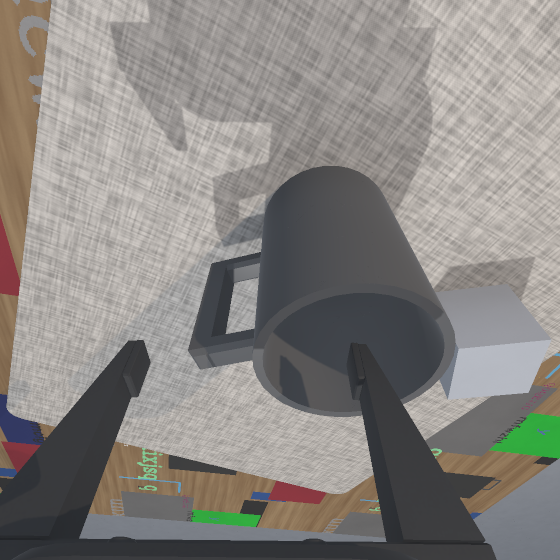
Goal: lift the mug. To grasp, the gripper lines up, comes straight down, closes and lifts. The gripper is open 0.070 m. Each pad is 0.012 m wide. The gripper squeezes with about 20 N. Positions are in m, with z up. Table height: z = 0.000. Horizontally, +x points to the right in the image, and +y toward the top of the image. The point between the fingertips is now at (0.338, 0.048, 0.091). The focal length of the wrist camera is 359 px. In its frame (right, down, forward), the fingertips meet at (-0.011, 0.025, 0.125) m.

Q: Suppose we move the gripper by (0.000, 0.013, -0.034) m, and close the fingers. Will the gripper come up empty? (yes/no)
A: no
